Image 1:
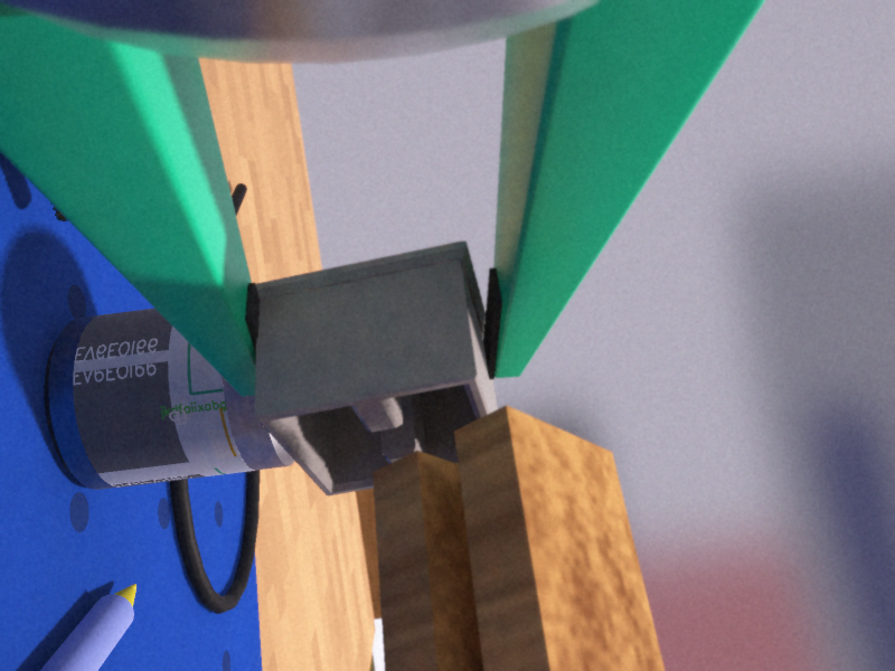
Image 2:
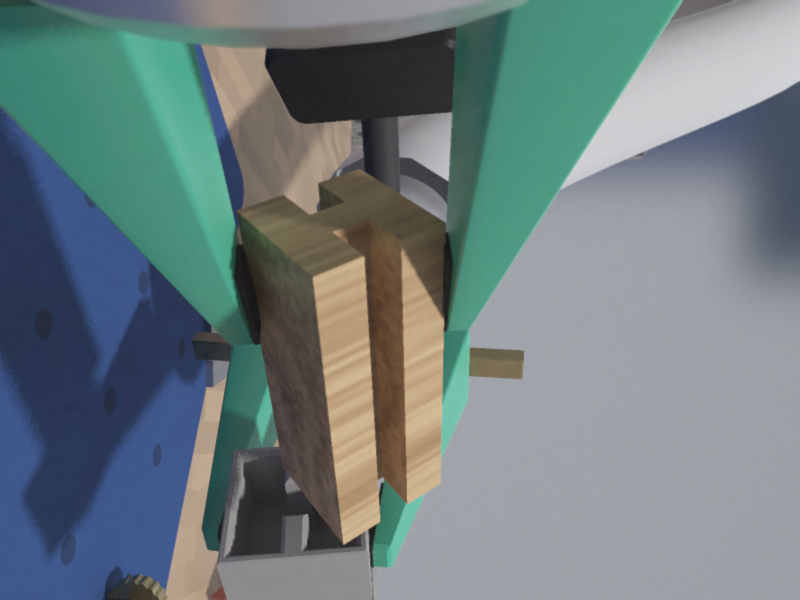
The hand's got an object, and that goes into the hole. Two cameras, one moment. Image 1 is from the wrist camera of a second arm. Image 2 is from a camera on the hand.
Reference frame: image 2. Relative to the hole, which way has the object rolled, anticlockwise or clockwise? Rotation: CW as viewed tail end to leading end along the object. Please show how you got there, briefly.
Across its leading end, its midline runs from [311, 503] to [405, 448]
Matched to the hole, that would run from [303, 479] to [416, 470]
So it's rolled about 32° anticlockwise
Answer: anticlockwise
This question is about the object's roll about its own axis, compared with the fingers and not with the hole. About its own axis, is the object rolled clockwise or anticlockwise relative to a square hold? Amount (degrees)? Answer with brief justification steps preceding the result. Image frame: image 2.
Across its leading end, its midline runs from [311, 503] to [405, 448]
Square in the fingers, that would run from [303, 479] to [416, 470]
So it's rolled about 32° anticlockwise
Answer: anticlockwise, 32 degrees
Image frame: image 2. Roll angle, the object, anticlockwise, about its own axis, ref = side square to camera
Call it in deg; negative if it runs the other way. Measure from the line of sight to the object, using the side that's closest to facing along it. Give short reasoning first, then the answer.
Across its leading end, its midline runs from [311, 503] to [405, 448]
Square to the camera, that would run from [303, 480] to [416, 469]
So it's rolled about 30° anticlockwise
Answer: 30
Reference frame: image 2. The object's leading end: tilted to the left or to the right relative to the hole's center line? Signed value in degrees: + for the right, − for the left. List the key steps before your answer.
Leading end at [360, 475]
50 mm back along its center line: [346, 300]
If it were straight, that would be at [346, 300]
The difference has a component of 0.0 px to the left
At about 5.34 px/mm, that's 0.0 / 5.34 = 0.0 mm
Its tail end leans asin(0.0 / 50) = 0° that way
Answer: 0
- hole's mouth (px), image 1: [392, 444]
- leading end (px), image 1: [494, 462]
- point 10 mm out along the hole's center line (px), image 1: [397, 504]
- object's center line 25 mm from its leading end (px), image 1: [519, 632]
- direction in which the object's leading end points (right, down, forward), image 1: [-0.11, -0.83, 0.54]
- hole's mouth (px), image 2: [295, 496]
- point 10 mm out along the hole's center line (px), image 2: [290, 468]
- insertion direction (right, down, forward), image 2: [0.02, 0.80, 0.60]
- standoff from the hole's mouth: 5.9 mm
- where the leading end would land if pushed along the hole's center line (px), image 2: [361, 491]
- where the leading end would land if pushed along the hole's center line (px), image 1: [488, 427]
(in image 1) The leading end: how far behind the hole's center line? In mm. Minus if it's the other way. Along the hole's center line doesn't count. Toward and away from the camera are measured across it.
-2.2
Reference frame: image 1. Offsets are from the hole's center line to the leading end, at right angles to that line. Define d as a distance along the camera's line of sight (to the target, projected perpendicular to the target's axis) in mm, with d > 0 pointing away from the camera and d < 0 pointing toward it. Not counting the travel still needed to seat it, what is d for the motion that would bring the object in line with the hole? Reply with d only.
2.2
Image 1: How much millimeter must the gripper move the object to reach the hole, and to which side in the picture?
15.3 mm to the left
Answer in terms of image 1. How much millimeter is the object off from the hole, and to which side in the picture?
15.3 mm to the right
